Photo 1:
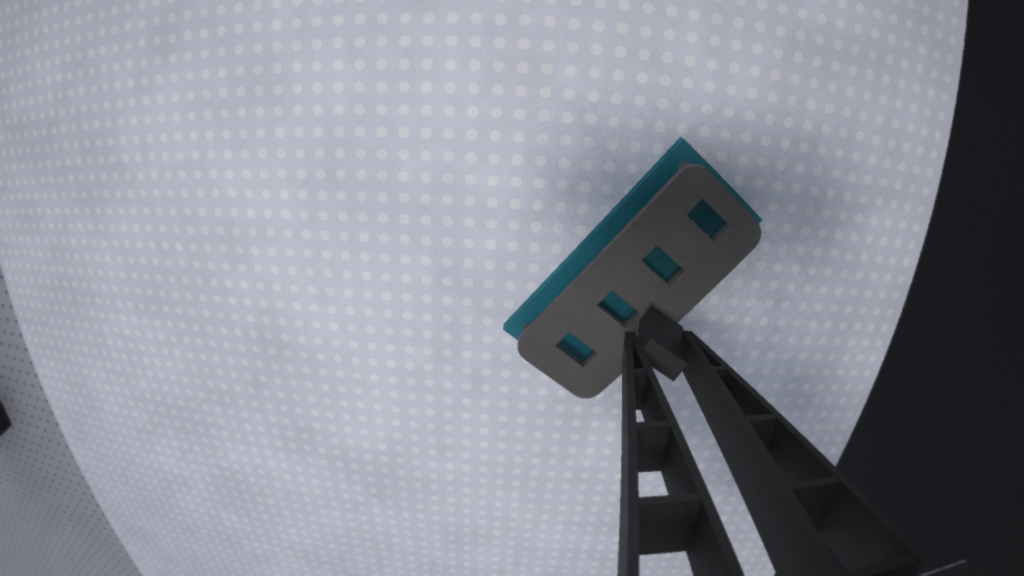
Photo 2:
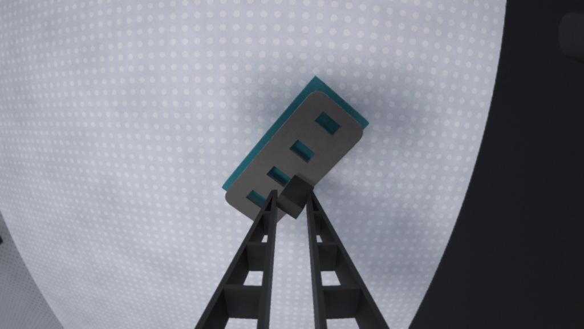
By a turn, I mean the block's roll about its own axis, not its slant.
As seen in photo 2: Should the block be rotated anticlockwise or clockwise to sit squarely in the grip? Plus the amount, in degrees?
31 degrees anticlockwise
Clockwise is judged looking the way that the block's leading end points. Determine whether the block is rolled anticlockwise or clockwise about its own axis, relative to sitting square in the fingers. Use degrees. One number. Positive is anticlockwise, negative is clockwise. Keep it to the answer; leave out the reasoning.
-31
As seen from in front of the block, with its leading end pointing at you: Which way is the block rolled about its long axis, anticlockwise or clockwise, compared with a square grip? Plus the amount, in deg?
31 degrees anticlockwise
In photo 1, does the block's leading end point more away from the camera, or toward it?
away
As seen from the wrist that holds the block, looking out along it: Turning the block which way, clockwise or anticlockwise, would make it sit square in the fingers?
anticlockwise
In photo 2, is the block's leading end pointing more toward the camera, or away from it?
away
